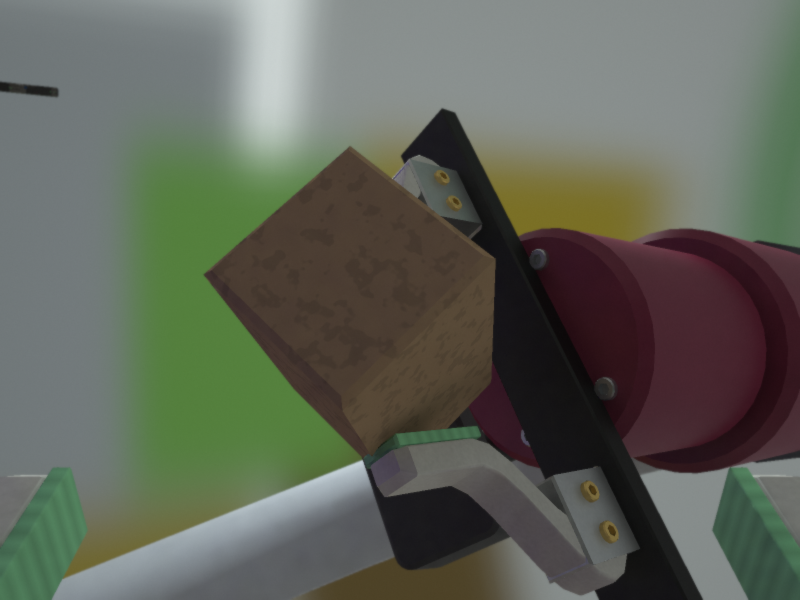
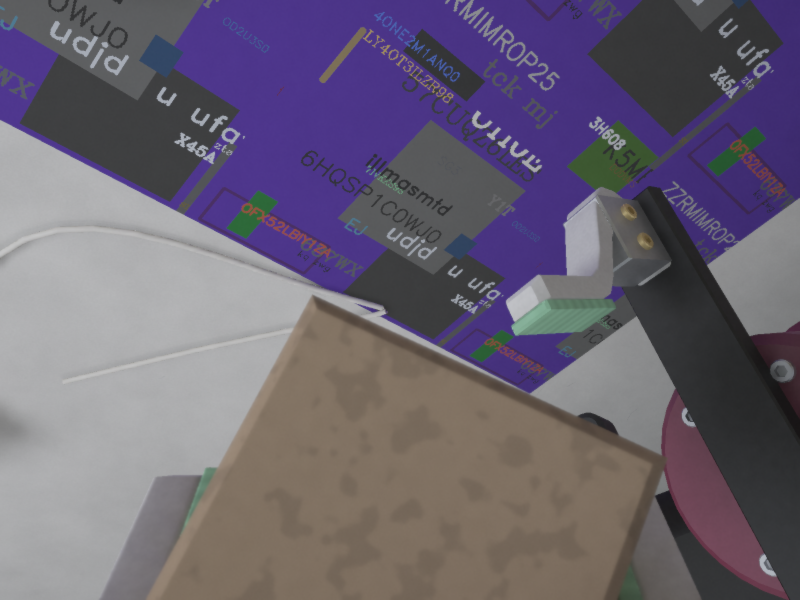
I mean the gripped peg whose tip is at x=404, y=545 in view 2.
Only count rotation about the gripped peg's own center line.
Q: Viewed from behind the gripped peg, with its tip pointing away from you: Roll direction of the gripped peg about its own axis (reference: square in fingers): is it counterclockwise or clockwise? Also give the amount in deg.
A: clockwise, 26 degrees
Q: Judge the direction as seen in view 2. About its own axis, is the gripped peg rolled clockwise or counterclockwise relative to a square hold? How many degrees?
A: clockwise, 26 degrees
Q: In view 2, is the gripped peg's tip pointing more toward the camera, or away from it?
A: away
